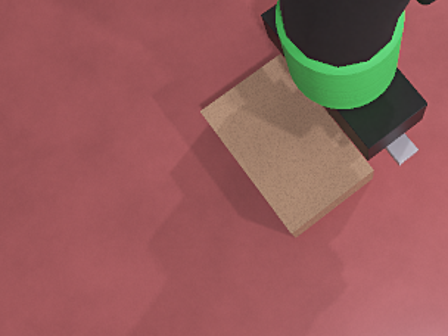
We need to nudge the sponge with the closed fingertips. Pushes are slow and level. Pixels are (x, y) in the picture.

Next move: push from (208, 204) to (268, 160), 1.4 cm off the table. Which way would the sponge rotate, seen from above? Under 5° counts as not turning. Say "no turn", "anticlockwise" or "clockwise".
no turn
